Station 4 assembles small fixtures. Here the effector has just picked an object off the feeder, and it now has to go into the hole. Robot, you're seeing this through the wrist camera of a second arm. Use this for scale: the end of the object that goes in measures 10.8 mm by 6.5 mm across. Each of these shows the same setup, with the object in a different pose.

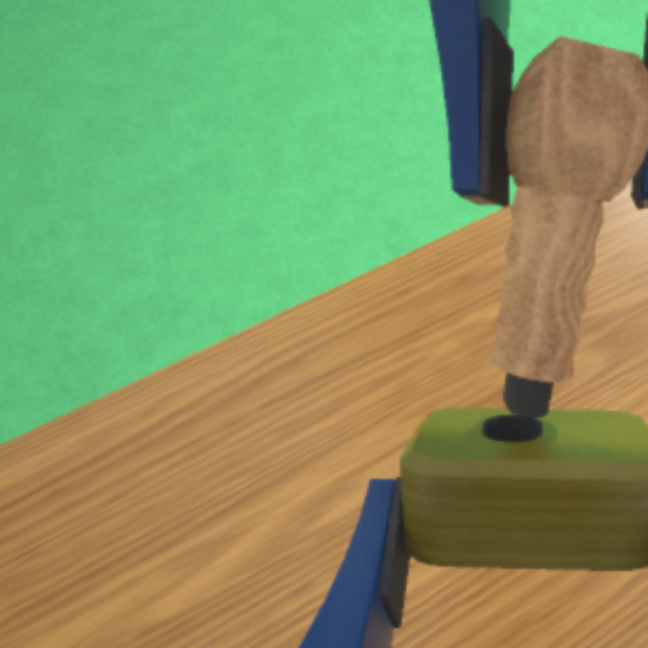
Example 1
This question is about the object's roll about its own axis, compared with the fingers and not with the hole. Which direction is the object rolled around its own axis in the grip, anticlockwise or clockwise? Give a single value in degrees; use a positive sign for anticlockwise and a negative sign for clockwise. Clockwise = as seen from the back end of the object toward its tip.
23

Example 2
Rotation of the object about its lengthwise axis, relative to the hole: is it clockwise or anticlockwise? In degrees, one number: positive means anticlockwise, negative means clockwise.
11

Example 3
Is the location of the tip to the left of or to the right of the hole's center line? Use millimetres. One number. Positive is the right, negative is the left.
2

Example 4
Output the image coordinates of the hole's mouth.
(512, 427)

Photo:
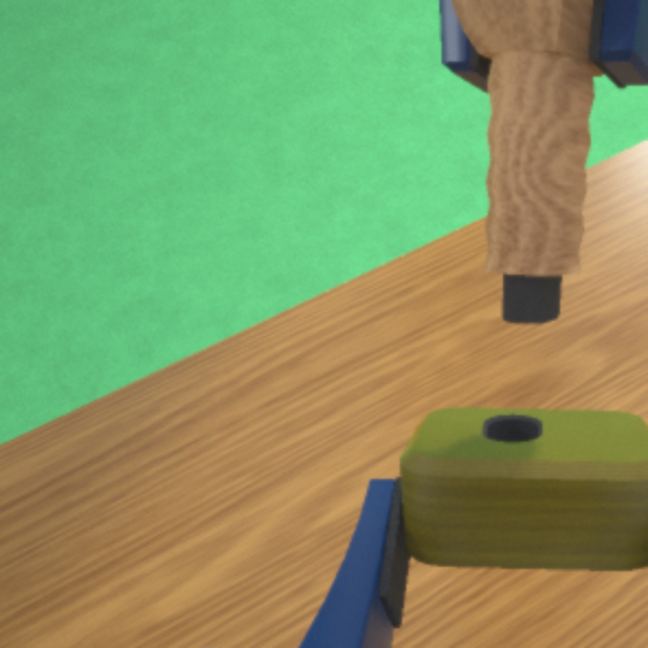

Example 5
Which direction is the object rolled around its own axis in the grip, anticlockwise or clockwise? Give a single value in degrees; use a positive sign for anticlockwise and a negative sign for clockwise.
0

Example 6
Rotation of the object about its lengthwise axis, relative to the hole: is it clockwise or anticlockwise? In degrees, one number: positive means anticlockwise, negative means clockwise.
-24

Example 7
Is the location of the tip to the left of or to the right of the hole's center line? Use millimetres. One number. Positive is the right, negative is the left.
3

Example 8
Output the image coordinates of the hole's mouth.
(512, 427)

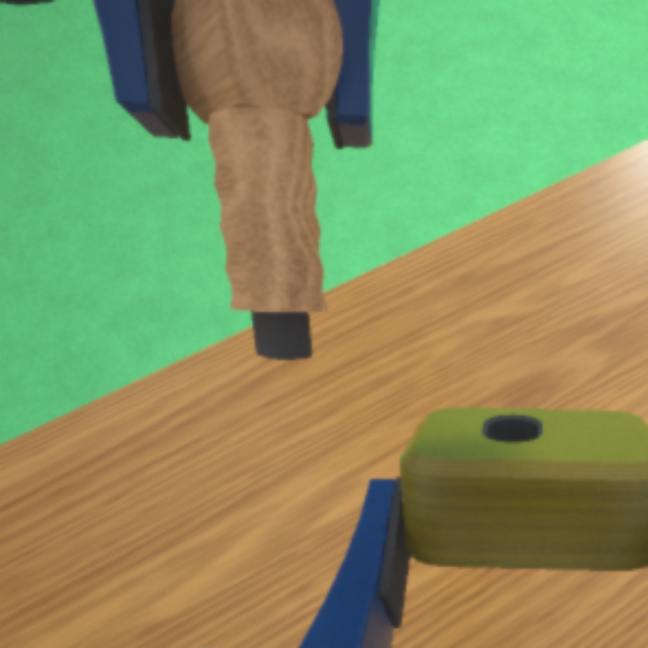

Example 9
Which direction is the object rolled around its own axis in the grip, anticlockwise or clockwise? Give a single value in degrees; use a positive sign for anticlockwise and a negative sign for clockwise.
28

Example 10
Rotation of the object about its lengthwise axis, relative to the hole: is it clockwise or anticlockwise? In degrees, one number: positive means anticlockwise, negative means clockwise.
39

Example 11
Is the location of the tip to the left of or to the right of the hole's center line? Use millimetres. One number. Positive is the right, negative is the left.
-33

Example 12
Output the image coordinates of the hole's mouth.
(512, 427)

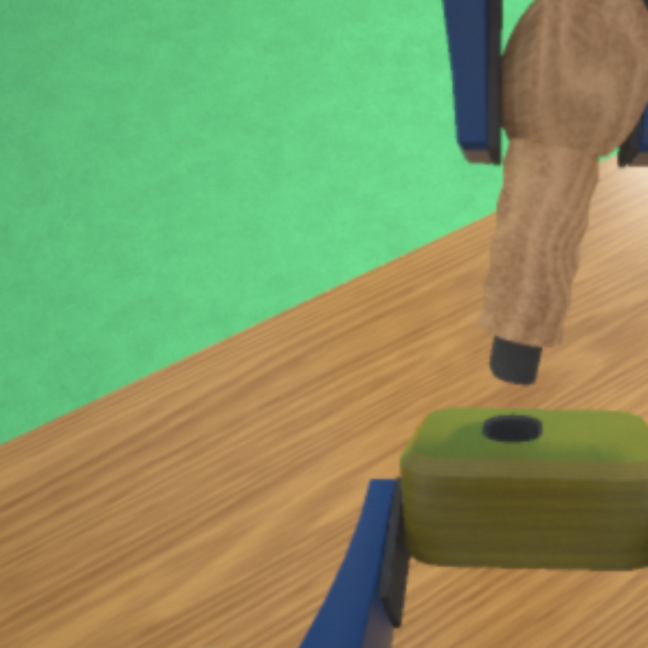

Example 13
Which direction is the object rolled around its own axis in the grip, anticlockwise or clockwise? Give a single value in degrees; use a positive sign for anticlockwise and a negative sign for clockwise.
11

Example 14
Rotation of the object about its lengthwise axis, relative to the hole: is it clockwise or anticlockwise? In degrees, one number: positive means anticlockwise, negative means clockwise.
12

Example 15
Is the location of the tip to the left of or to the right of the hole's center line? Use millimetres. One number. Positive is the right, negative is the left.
0

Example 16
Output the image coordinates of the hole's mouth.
(512, 427)

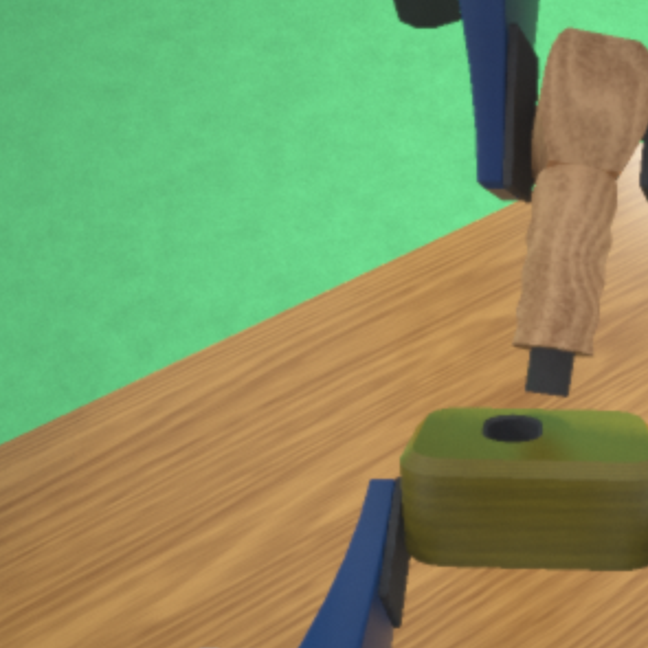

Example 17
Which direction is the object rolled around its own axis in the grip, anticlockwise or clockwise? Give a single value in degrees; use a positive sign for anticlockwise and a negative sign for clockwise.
19

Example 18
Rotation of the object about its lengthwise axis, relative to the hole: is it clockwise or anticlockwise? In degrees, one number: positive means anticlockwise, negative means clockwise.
3

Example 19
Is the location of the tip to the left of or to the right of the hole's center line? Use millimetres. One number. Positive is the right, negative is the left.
5

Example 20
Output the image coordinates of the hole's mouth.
(512, 427)

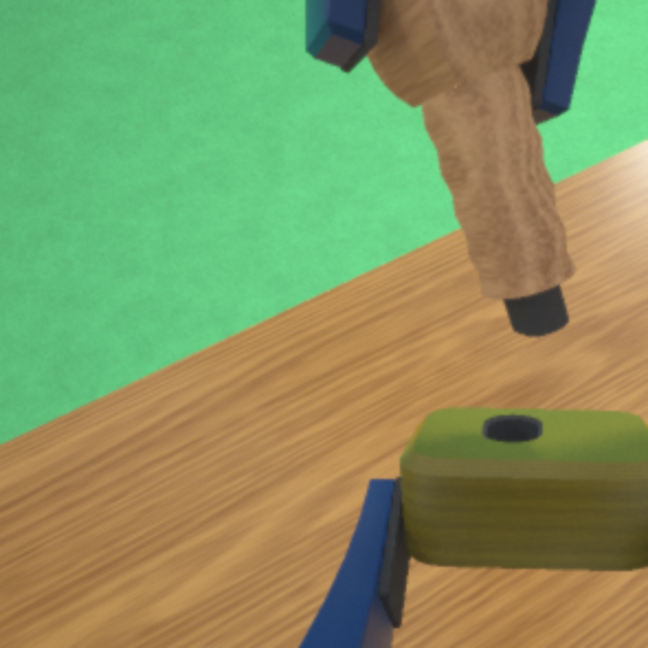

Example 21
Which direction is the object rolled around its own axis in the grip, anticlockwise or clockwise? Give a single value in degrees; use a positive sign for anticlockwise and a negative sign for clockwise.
-1

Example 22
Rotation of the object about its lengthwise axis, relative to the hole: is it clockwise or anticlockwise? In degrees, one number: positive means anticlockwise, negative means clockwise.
28

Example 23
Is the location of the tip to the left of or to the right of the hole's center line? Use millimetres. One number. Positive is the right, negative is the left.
4

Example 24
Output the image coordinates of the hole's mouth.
(512, 427)

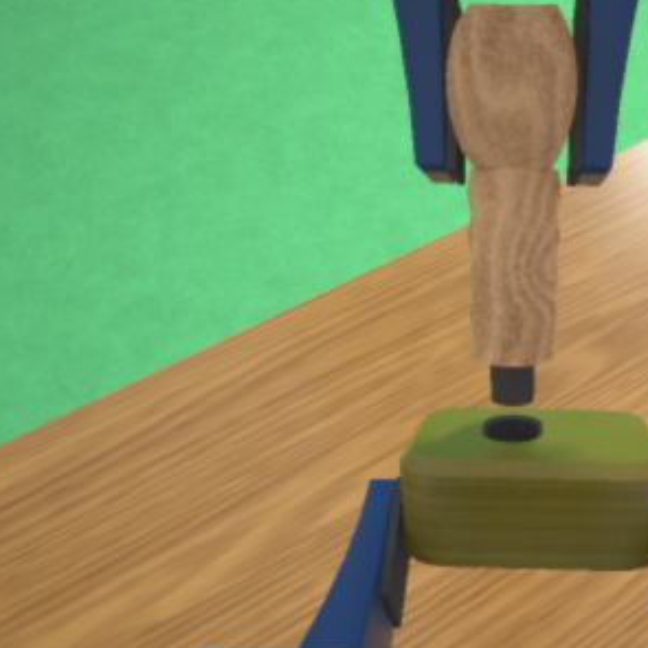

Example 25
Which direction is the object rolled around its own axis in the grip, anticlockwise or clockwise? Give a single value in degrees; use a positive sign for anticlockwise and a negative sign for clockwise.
0

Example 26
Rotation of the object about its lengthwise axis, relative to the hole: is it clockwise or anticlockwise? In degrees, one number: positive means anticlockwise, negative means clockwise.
0

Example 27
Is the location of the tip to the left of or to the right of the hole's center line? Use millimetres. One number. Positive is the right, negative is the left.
0

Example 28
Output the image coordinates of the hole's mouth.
(512, 427)

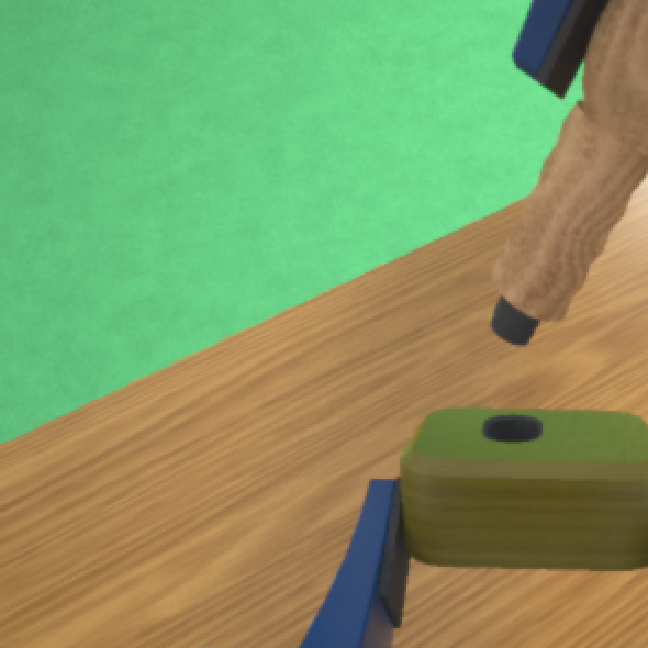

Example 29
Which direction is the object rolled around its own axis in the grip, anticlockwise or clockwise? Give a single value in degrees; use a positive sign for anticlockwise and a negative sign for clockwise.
17

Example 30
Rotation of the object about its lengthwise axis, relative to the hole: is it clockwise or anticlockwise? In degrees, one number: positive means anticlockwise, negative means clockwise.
2

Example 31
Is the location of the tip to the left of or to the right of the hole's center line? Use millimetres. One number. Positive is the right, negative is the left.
0

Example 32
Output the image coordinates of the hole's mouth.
(512, 427)
